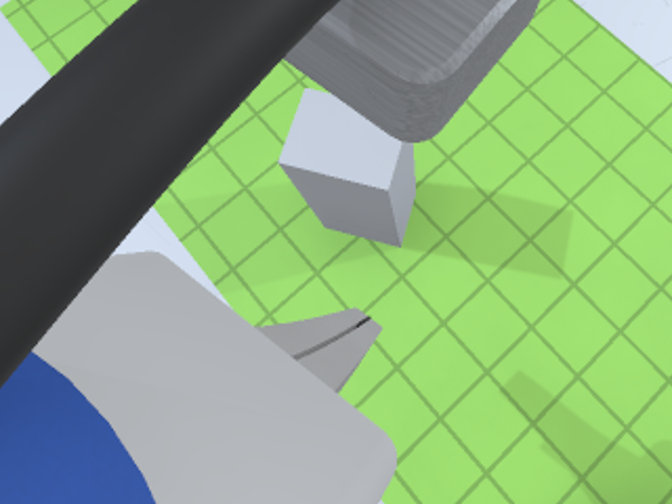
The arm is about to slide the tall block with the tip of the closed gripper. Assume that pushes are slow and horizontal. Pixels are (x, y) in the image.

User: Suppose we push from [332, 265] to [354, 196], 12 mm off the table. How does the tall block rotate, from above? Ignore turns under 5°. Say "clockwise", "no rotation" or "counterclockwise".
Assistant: clockwise
